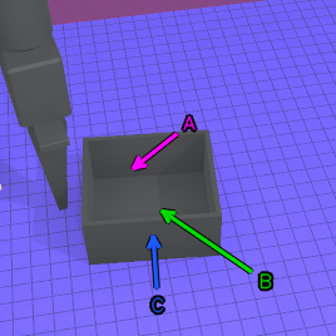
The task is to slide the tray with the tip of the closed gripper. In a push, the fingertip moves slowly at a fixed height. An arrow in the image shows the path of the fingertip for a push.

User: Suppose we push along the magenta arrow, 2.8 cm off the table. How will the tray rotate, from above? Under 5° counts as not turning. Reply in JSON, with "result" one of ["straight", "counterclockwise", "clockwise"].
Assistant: {"result": "counterclockwise"}
